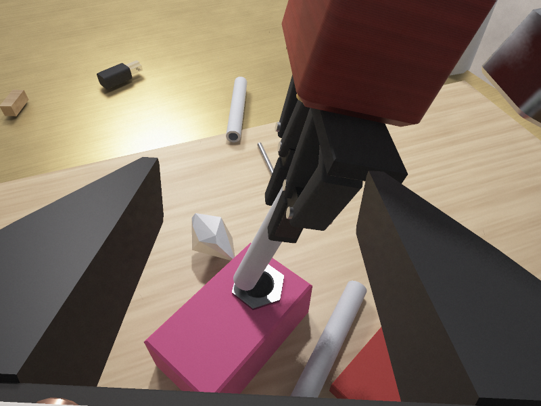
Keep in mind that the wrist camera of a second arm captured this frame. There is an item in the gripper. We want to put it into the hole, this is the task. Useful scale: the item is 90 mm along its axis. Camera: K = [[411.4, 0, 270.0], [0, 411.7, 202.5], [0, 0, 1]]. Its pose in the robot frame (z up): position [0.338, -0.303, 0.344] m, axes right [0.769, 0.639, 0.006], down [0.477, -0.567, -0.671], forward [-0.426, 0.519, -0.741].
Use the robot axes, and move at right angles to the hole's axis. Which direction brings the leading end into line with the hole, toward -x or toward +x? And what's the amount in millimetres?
+x, 5.9 mm
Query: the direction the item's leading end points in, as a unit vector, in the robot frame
[-0.23, -0.27, -0.93]
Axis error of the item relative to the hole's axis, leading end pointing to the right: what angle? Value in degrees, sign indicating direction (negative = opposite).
-20.9
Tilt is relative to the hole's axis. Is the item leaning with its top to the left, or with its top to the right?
Top to the right
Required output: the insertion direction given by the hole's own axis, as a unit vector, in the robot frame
[0.00, 0.00, -1.00]
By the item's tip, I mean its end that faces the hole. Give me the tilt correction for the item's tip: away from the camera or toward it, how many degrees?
Away from the camera, 2.0°
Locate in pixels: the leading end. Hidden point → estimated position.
(244, 280)
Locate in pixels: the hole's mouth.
(258, 283)
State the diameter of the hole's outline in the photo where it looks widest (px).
29 px
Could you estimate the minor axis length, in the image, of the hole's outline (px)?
25 px
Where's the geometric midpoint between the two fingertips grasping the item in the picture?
(279, 217)
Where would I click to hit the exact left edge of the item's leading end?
(233, 278)
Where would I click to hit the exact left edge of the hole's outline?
(243, 284)
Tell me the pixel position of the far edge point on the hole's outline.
(257, 271)
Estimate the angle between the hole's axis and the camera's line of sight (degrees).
31.1°
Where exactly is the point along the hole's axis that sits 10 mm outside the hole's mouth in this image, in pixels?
(258, 274)
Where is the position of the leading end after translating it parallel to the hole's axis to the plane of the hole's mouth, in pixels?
(244, 283)
